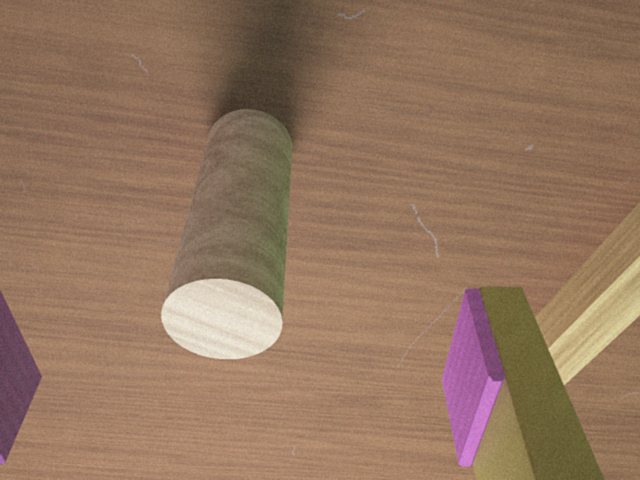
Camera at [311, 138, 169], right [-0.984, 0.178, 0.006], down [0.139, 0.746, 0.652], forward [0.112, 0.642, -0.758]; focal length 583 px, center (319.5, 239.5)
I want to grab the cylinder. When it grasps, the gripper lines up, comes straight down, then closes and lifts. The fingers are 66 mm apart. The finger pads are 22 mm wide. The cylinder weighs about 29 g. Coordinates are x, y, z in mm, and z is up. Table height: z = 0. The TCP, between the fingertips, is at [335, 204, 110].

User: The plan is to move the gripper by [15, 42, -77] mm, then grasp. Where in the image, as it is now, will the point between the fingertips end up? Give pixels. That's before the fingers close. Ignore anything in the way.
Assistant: [253, 230]

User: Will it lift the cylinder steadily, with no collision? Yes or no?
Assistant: Yes
